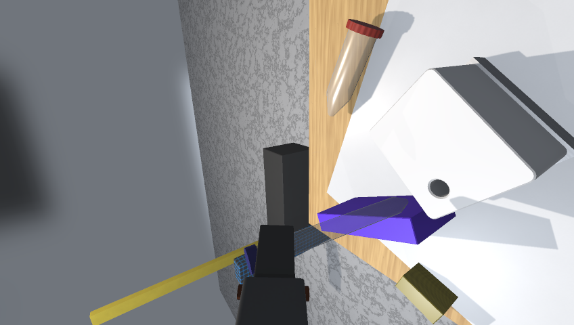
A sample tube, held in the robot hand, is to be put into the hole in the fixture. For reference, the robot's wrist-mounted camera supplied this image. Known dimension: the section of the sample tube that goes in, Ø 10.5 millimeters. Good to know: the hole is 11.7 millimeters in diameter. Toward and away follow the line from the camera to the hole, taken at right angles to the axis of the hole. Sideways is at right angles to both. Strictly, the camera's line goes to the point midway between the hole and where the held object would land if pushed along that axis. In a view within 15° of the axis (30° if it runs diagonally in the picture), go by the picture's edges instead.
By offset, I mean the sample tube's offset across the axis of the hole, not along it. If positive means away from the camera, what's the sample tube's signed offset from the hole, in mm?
+9 mm
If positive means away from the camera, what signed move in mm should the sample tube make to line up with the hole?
-9 mm
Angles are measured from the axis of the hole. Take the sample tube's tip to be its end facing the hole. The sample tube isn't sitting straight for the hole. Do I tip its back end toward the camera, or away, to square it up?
Toward
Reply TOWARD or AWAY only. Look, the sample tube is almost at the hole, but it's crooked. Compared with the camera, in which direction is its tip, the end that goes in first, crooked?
TOWARD
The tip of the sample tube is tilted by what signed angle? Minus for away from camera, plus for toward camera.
+5°
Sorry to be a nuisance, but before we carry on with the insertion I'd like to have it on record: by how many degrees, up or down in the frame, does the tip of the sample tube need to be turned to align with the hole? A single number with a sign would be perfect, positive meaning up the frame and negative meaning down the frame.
+5°
